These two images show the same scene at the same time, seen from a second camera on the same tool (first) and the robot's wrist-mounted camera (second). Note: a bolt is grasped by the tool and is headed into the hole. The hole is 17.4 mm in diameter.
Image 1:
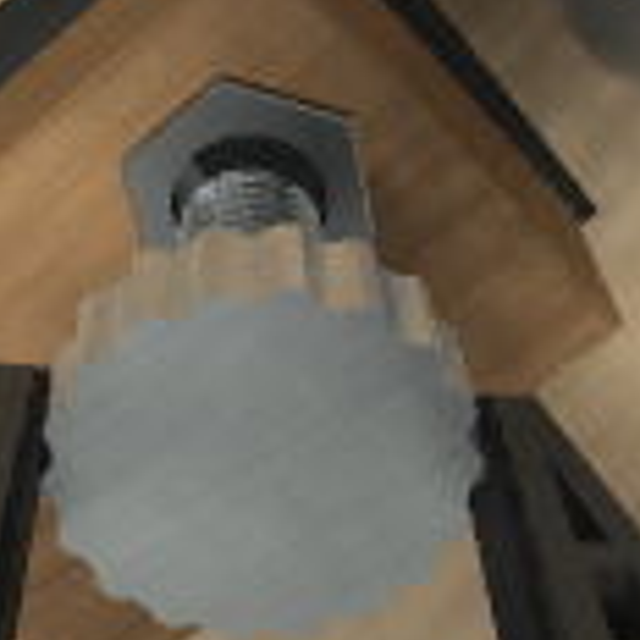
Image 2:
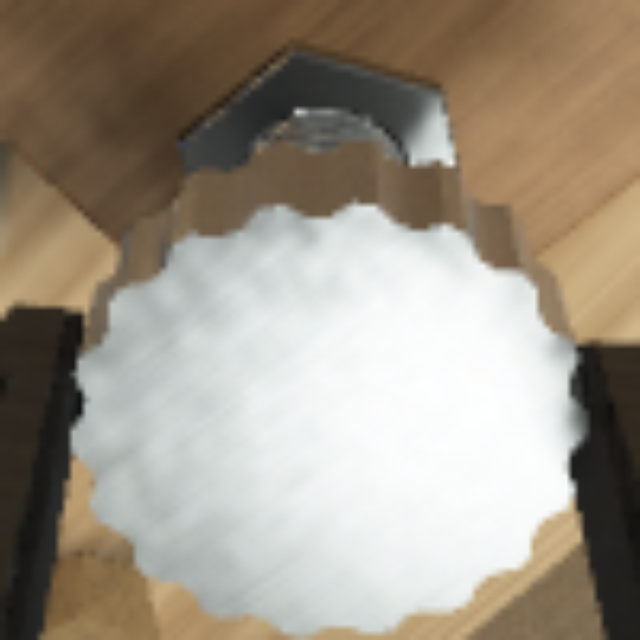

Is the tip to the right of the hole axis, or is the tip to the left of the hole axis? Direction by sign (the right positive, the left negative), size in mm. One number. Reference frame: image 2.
0

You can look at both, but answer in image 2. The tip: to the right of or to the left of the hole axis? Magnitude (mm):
0 mm

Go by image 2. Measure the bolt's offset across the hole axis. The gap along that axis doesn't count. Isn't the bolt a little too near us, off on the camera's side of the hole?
Yes

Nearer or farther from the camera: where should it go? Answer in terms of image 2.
farther

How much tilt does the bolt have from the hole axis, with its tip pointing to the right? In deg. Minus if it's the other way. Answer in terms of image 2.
1

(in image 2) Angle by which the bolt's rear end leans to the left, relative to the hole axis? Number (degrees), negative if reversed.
1

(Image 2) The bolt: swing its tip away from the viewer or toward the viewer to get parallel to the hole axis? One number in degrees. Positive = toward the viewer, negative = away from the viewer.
3

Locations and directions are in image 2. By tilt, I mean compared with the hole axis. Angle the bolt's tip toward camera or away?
toward
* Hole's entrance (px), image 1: (249, 206)
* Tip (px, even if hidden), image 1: (249, 228)
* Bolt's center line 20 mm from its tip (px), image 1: (254, 325)
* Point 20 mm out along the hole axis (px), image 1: (252, 292)
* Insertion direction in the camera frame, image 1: [-0.01, -0.37, 0.93]
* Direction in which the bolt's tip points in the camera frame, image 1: [-0.03, -0.41, 0.91]
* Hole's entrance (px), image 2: (325, 189)
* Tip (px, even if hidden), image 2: (327, 182)
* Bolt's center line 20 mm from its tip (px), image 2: (327, 280)
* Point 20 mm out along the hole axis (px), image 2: (329, 295)
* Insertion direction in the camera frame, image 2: [-0.01, -0.37, 0.93]
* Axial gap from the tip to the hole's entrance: 2 mm
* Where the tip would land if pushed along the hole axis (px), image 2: (326, 173)
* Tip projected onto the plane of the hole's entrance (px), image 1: (248, 220)

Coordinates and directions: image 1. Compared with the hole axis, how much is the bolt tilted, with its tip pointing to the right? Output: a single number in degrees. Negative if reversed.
-1
